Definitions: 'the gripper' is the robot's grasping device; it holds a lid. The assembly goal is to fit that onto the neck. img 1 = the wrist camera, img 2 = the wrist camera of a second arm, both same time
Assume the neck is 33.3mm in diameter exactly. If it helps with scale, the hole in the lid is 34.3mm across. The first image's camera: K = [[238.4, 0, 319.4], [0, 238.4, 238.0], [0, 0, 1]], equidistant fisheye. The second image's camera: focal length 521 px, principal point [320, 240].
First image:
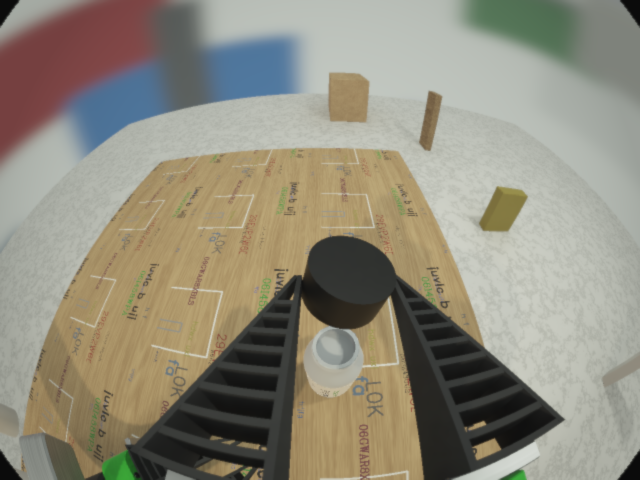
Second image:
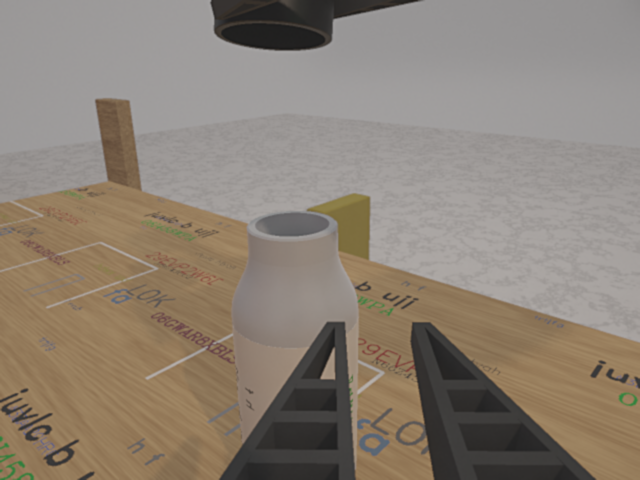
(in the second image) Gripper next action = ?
Swing the lid's tail end 4.1° to the left and 12.6° nearer to the camera, pivoting on its bottom. Shift the lid 4.0 mm to the right and 3.4 mm nearer to the camera. Then push it straight on.
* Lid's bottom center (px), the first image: [341, 293]
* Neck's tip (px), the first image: [335, 346]
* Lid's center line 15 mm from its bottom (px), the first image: [350, 273]
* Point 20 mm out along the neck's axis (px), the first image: [337, 336]
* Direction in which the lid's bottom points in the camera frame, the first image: [-0.20, 0.75, 0.63]
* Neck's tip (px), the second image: [292, 223]
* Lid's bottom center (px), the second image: [273, 37]
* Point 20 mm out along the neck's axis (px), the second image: [290, 170]
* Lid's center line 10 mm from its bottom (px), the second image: [274, 5]
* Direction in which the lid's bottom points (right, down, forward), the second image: [-0.04, 0.99, 0.13]
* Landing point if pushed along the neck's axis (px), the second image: [281, 221]
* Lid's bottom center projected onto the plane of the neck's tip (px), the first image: [335, 339]
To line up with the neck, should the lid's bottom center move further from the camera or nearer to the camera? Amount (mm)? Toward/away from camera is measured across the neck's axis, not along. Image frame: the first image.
Nearer, 5.1 mm
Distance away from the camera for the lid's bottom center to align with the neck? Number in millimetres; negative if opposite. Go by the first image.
-5.1
